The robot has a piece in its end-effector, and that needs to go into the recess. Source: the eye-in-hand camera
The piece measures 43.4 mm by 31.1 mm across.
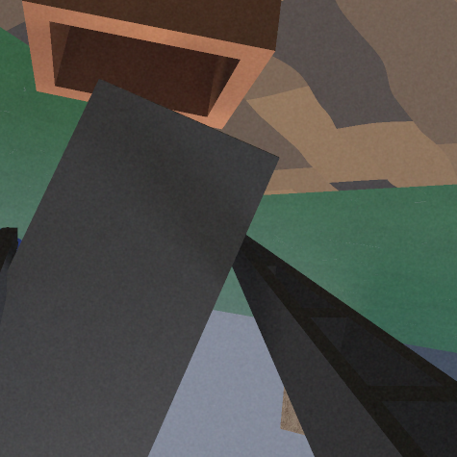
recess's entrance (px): (136, 74)
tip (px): (180, 130)
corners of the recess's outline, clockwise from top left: (49, 21), (240, 59), (207, 117), (54, 86)
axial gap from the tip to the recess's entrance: 12.6 mm
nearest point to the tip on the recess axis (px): (127, 118)
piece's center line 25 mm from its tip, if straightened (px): (164, 226)
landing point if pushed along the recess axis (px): (188, 86)
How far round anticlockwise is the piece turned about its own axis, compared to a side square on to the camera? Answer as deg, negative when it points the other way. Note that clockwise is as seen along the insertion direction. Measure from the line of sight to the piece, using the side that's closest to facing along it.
-1
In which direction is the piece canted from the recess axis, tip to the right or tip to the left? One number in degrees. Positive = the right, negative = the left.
14
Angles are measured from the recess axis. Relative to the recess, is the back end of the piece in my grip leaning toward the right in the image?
No
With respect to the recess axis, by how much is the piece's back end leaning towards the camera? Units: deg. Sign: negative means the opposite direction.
-12
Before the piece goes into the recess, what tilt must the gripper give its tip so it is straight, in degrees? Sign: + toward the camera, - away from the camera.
-12°
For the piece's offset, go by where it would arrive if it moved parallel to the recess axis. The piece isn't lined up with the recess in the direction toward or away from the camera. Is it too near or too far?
Too far
